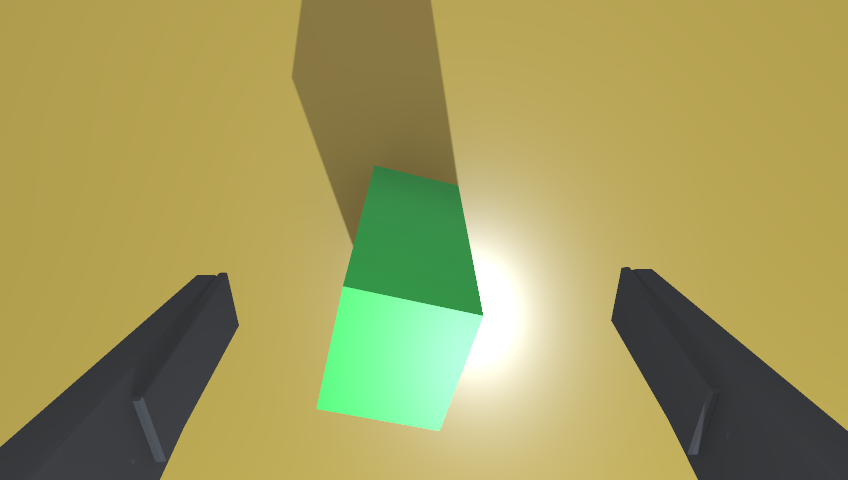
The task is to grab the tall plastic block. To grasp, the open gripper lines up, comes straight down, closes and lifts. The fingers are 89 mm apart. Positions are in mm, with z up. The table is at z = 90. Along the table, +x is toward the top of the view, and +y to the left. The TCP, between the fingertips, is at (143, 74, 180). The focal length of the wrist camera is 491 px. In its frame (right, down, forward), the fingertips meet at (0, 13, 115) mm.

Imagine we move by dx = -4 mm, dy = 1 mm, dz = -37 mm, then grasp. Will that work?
Yes

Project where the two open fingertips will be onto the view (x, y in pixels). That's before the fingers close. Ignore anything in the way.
(272, 241) and (565, 237)
